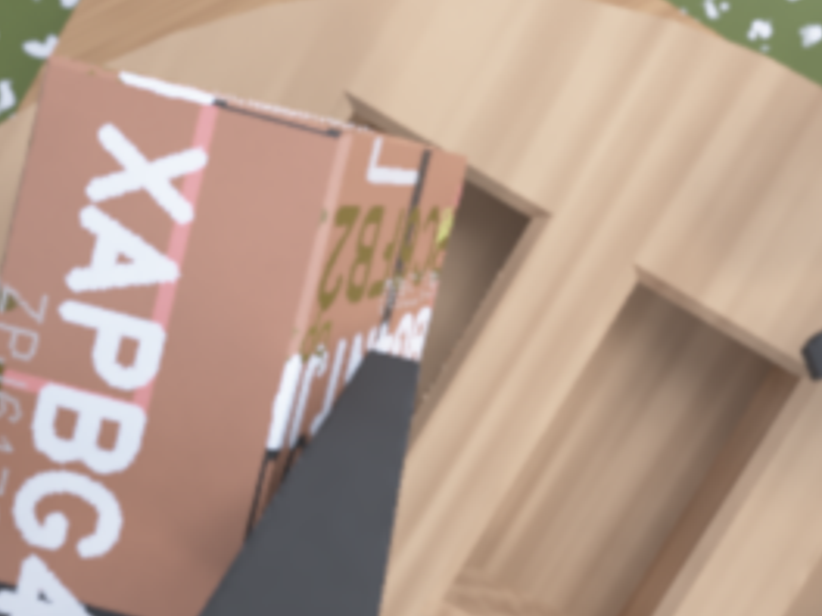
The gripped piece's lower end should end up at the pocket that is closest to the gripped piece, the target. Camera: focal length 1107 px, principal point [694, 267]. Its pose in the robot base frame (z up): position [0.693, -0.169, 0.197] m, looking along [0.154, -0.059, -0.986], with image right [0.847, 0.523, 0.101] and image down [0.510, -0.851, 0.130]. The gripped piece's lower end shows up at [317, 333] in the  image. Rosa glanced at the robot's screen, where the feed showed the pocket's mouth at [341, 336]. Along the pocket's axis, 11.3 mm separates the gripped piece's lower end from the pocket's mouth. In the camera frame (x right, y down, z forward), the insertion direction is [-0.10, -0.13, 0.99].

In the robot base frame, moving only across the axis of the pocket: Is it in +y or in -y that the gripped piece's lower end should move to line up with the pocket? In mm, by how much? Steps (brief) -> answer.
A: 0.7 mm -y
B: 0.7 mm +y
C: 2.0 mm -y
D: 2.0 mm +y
Move right ≈ 0.3 mm, along [0.85, 0.53, 0.00]
Move down in the image ≈ 2.5 mm, along [0.53, -0.85, 0.00]
y: 0.3 × 0.53 + 2.5 × -0.85 = -2.0 mm
Final answer: C
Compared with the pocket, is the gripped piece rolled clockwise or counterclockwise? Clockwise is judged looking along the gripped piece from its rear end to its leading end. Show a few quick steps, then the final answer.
Across its leading end, its midline runs from [270, 527] to [365, 135]
Matched to the pocket, that would run from [216, 504] to [421, 159]
So it's rolled about 17° counterclockwise
Final answer: Counterclockwise
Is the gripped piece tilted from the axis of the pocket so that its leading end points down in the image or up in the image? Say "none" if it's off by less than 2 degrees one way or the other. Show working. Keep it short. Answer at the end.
Leading end at [317, 333]
30 mm back along its center line: [204, 370]
If it were straight, that would be at [243, 393]
The difference has a component of 23.1 px up in the image
At about 10.37 px/mm, that's 23.1 / 10.37 = 2.2 mm
Its rear end leans asin(2.2 / 30) = 4° that way, so its leading end points down in the image
Final answer: Down
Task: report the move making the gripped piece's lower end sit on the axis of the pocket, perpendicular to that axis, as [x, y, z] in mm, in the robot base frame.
[1.6, -2.0, 0.0]
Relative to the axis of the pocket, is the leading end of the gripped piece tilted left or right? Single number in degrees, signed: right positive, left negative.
7
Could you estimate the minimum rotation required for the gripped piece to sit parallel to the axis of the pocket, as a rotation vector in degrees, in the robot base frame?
[0, 8, 0]
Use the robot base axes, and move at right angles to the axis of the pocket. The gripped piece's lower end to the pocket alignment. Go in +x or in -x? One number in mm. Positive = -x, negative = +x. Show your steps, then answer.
Move right ≈ 0.3 mm, along [0.85, 0.53, 0.00]
Move down in the image ≈ 2.5 mm, along [0.53, -0.85, 0.00]
x: 0.3 × 0.85 + 2.5 × 0.53 = 1.6 mm
Final answer: -1.6
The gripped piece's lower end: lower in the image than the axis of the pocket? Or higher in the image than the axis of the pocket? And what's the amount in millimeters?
Higher, 2.5 mm
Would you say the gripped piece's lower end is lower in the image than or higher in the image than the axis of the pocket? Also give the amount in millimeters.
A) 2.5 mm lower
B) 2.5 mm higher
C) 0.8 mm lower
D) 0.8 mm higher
B
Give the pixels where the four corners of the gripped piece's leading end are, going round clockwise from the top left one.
[268, 110], [462, 160], [365, 552], [175, 502]
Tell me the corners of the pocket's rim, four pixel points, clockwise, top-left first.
[349, 111], [532, 219], [333, 550], [148, 453]
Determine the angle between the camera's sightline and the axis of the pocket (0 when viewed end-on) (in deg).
16 degrees
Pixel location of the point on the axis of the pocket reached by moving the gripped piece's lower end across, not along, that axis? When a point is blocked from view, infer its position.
[321, 354]
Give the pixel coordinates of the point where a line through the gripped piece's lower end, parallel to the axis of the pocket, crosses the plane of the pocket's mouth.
[337, 317]
